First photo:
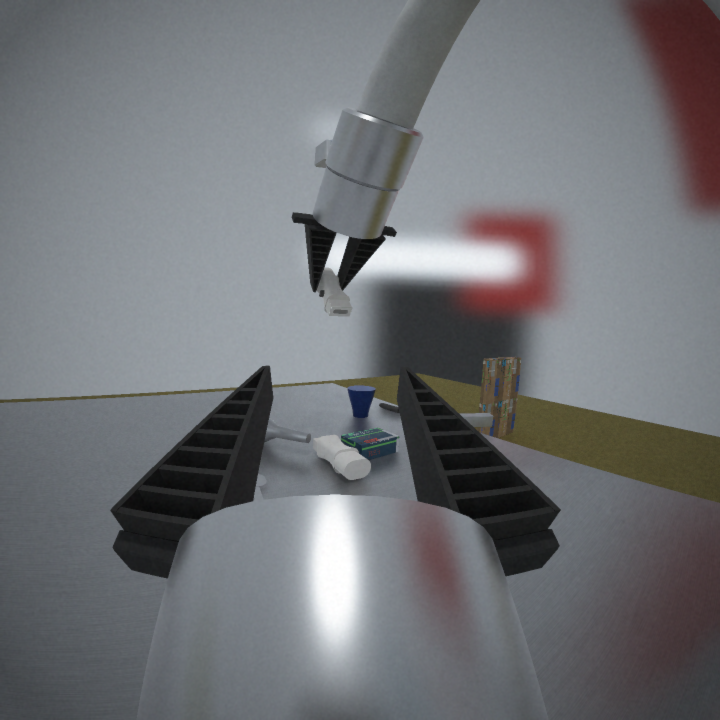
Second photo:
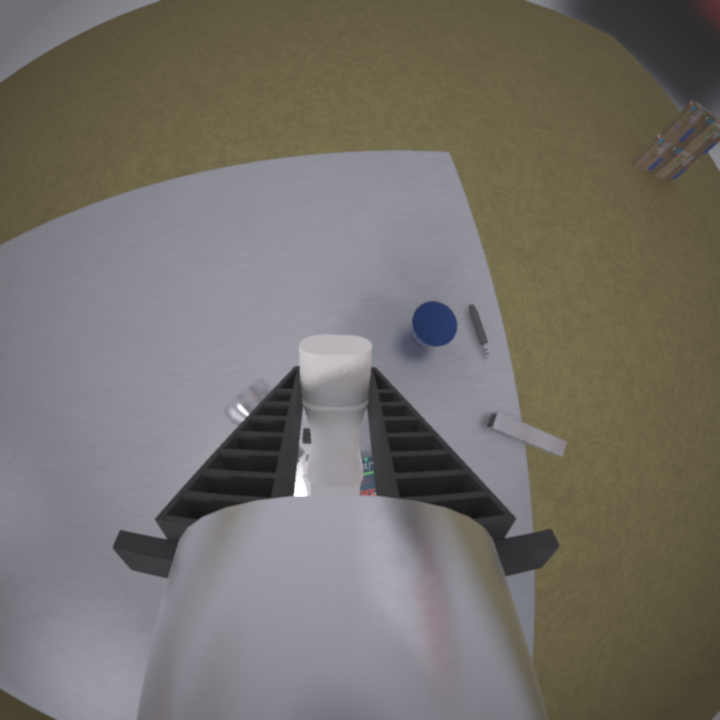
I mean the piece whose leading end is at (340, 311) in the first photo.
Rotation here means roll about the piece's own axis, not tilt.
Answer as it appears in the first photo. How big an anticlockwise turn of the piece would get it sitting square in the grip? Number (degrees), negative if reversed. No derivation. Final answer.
0
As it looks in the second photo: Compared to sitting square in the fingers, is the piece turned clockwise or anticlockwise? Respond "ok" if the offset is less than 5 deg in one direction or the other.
ok
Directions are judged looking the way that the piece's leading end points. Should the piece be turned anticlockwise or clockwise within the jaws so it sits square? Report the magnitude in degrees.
0 deg
